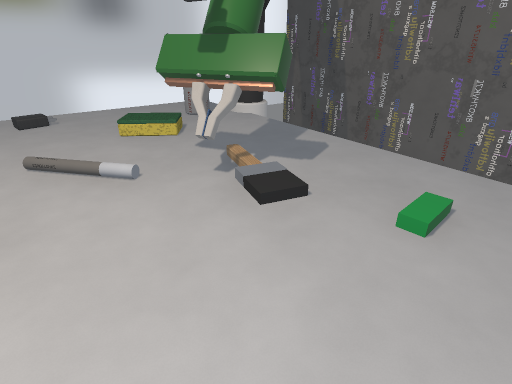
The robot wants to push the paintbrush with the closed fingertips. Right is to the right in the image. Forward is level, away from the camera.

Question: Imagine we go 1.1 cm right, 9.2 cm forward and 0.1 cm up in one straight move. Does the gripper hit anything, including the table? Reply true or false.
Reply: false
